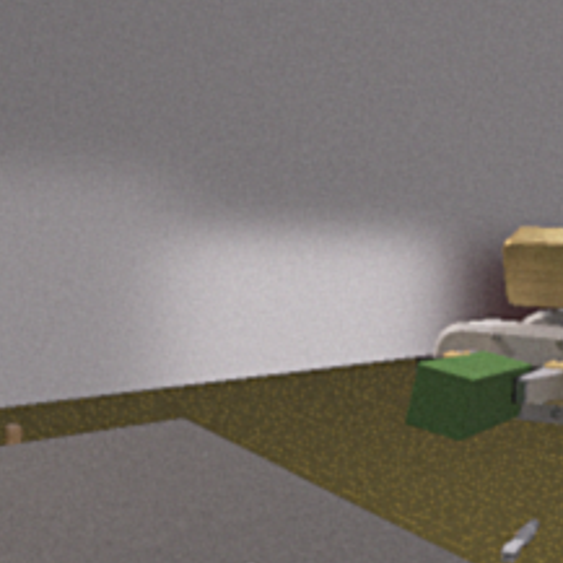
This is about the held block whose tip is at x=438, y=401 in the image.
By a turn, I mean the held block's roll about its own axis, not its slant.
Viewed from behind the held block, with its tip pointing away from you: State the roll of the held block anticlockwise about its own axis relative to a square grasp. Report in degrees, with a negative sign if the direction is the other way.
10
